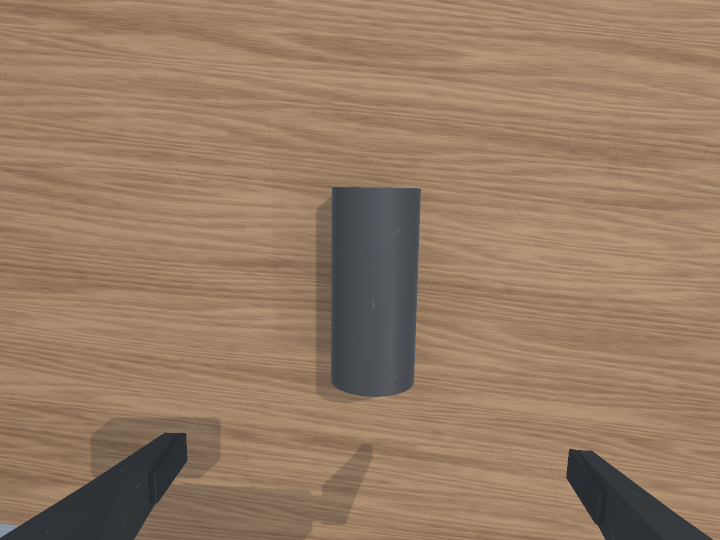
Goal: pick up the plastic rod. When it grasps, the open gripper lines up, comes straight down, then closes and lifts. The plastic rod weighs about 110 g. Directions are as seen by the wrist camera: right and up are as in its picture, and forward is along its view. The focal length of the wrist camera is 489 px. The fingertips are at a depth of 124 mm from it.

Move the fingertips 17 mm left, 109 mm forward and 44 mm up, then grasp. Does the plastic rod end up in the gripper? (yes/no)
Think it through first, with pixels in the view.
Open fingertips: (232, 272) and (433, 278)
Their height above the table: 23 mm
Way in: clear.
The fingers overlap it by 18 mm from their tips.
Width at the pads: 40 mm
Once gripped, the pads press on it about 10° from head-on.
Weight: about 110 g
Center of mass: (374, 286), 5 mm horizontally from the middle of where it's gripped
The pads can hold that.
Answer: yes

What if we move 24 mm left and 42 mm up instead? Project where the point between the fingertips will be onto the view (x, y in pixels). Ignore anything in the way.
(279, 286)

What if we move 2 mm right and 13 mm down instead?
(383, 506)
